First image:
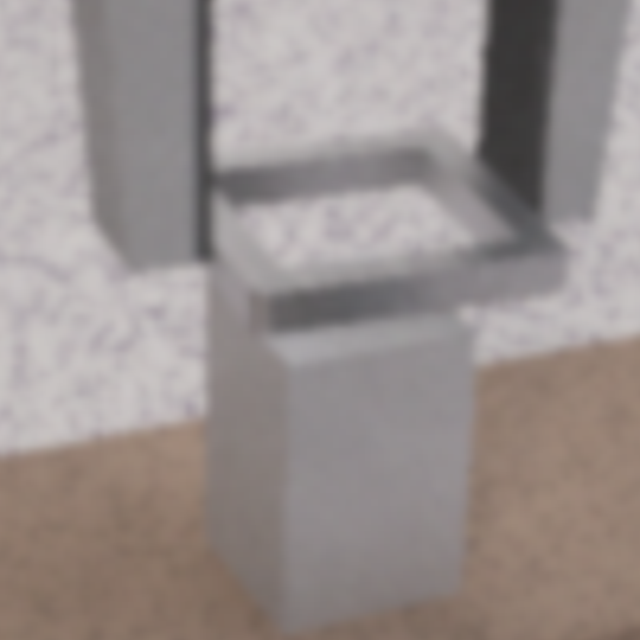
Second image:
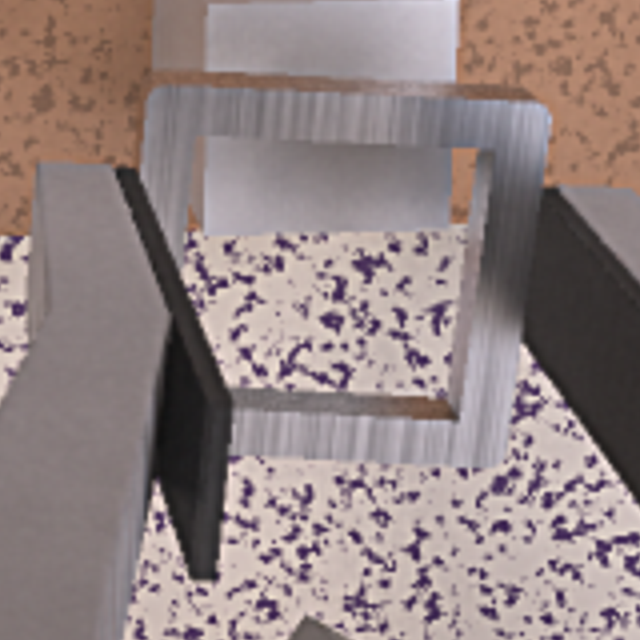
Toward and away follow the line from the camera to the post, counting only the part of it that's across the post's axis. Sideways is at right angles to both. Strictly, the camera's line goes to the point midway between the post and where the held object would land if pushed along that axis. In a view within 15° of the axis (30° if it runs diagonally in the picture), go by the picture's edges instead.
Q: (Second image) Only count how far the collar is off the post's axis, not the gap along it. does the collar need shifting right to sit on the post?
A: yes

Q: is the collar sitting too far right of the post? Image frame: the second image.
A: no

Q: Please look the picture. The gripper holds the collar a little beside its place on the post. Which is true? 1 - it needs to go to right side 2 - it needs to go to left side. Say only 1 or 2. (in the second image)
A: 1

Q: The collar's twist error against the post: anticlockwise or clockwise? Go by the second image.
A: The twist error is clockwise.

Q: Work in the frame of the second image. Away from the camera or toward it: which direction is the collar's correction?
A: Toward the camera.
